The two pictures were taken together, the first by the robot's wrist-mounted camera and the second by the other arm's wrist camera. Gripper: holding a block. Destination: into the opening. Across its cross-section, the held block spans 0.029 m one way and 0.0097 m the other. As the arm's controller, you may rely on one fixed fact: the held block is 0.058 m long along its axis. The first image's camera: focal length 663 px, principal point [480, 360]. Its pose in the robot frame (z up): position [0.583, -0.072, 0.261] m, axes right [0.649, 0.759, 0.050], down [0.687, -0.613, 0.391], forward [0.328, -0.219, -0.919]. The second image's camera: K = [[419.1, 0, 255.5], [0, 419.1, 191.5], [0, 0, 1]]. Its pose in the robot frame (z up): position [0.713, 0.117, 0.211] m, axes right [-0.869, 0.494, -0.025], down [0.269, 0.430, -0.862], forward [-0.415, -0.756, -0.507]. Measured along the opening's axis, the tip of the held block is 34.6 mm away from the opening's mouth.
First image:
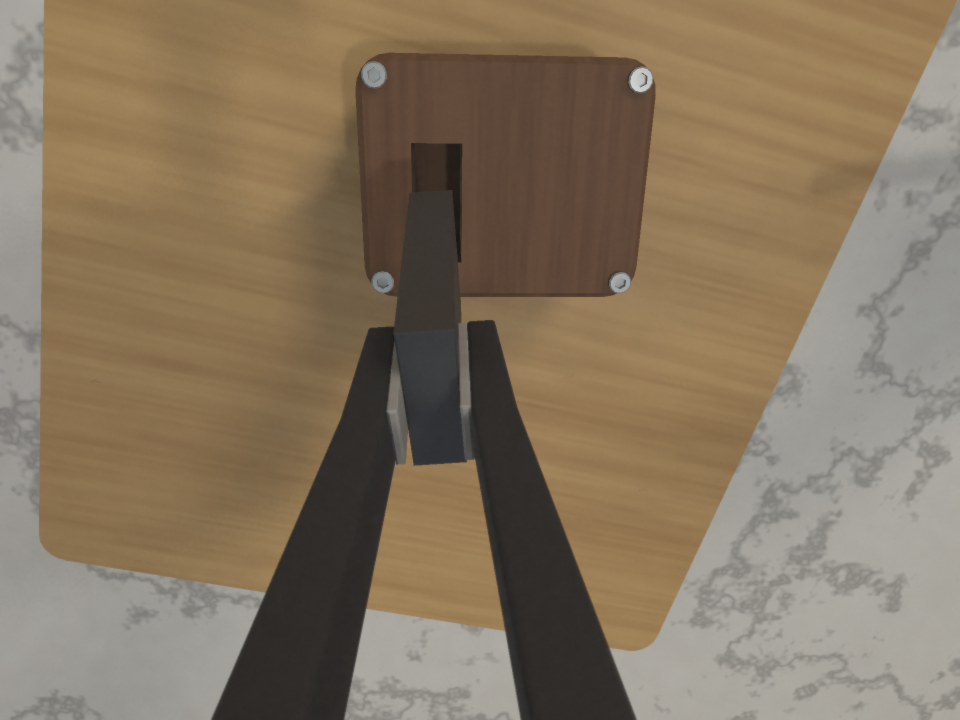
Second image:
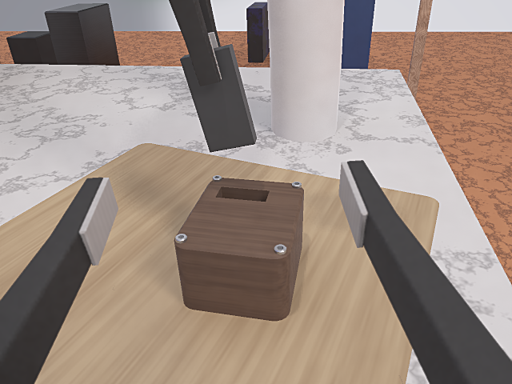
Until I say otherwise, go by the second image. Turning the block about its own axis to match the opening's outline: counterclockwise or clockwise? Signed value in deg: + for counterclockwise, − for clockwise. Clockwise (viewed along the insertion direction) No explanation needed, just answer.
-4
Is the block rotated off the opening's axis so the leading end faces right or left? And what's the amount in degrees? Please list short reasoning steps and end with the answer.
Leading end at [233, 145]
30 mm back along its center line: [220, 98]
If it were straight, that would be at [230, 98]
The difference has a component of 11.0 px left
At about 1.71 px/mm, that's 11.0 / 1.71 = 6.4 mm
Its back end leans asin(6.4 / 30) = 12° that way, so its leading end points right
So: Right, 12°
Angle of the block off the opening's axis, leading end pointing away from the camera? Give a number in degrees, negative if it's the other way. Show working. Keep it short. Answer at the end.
If it were straight, the block would be seen about 66° from end-on
It's seen about 70° from end-on
Its back end leans 70 - 66 = 4° away from the camera, so its leading end points toward the camera
So: -4
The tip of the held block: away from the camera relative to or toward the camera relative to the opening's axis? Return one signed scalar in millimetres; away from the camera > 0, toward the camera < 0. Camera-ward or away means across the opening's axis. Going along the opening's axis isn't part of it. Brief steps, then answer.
Leading end at [233, 145], opening at [242, 194]
Gap along the axis ≈ 34.6 mm
Pushed straight in, it lands at [236, 193]
Its miss has a component of 0.8 px away from the camera
Scale that way ≈ 0.77 px/mm
Offset = 0.8 / 0.77 = 1.0 mm
So: 1.0
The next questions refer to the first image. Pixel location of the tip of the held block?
[436, 249]
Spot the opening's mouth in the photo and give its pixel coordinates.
[437, 205]
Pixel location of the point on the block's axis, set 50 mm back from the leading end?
[433, 375]
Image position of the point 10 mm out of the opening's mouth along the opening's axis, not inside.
[436, 211]
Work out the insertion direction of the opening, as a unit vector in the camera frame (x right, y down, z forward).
[-0.05, -0.39, 0.92]
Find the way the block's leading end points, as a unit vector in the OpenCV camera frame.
[-0.04, -0.59, 0.81]
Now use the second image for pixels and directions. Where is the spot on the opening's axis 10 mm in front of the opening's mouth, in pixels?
[242, 180]
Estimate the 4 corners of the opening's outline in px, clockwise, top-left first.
[221, 186], [269, 190], [265, 201], [215, 197]
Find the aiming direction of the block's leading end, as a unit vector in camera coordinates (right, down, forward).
[0.24, 0.86, 0.45]
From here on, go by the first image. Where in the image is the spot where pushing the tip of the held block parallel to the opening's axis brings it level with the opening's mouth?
[437, 220]
